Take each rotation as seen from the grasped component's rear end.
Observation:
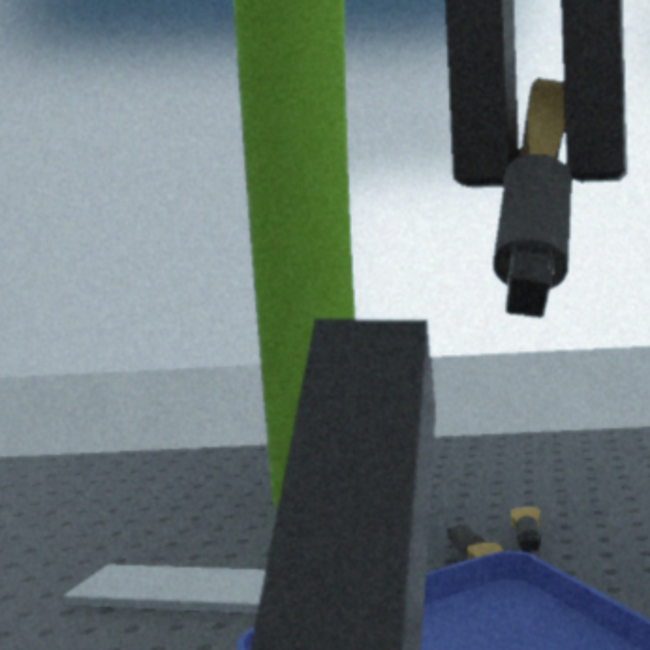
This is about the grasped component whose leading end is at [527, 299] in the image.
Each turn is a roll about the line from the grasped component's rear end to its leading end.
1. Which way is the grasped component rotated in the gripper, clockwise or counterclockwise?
counterclockwise
